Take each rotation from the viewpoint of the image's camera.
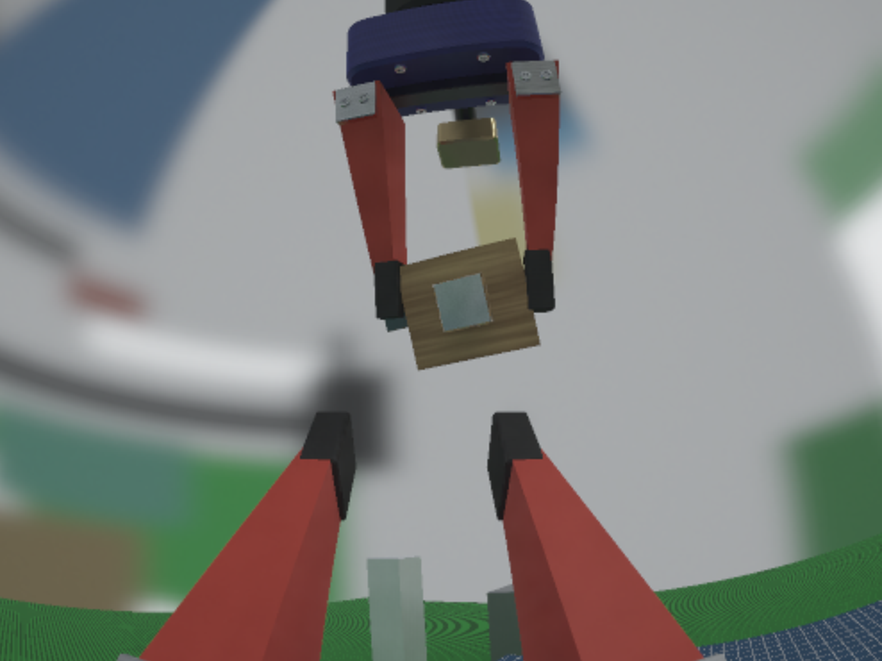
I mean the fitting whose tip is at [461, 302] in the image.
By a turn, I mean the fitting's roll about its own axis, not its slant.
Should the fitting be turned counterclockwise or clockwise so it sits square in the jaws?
clockwise
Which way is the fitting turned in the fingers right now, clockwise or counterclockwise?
counterclockwise
